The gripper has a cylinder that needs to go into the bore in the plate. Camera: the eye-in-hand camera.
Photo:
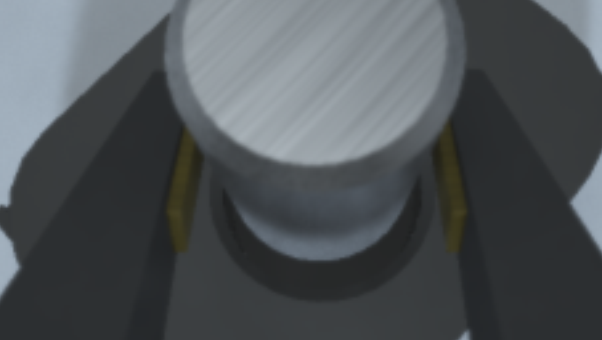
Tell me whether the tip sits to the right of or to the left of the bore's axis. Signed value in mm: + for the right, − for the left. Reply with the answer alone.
-0.3
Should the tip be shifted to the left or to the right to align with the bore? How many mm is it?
Right, 0.3 mm
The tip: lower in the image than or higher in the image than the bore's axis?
Higher
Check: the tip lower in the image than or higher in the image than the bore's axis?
Higher
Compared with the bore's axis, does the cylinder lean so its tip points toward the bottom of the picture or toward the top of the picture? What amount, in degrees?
0 degrees
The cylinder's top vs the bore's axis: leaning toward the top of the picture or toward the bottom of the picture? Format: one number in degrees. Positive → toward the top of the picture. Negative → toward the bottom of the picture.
0
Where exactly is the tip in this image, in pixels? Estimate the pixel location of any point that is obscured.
[319, 174]
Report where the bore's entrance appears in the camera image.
[322, 189]
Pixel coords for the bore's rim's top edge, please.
[321, 94]
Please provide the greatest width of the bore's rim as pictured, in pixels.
201 px
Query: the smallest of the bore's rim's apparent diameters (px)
193 px
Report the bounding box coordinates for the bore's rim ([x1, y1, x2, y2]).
[222, 95, 422, 288]
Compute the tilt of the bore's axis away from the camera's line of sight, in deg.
11 degrees
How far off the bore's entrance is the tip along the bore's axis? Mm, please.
Can't tell exactly from nearly end-on: about 0 to 5 mm. A side view would settle it.
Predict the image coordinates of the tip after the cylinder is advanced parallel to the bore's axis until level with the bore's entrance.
[320, 178]
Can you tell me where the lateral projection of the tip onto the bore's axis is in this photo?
[322, 186]
